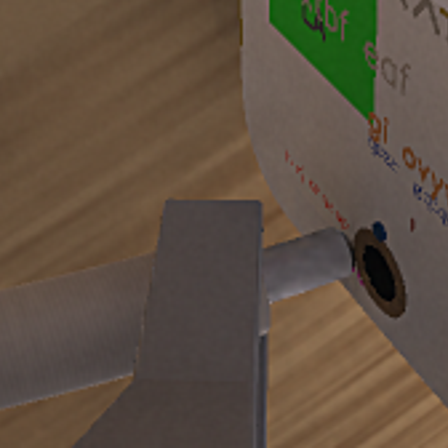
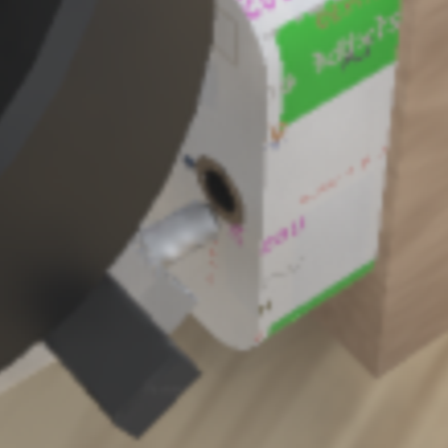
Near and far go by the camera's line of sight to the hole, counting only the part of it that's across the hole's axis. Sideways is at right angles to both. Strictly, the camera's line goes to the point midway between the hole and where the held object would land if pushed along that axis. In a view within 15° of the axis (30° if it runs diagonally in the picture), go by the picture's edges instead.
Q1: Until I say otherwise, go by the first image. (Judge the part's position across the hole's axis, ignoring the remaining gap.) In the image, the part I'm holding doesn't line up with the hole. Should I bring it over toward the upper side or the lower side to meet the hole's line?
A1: lower
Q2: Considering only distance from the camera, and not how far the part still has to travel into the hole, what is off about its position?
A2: It is too far from the camera
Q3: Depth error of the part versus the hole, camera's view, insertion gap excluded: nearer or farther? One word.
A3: farther
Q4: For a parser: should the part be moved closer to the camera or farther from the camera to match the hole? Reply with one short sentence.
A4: It should be moved closer to the camera.
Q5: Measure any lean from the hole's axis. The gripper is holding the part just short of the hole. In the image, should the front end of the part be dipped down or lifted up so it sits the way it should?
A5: up
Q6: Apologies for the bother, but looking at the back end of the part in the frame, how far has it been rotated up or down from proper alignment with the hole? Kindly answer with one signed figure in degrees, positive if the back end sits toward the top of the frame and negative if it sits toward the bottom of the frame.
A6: +2°
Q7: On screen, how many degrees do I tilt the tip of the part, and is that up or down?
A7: 2°, up
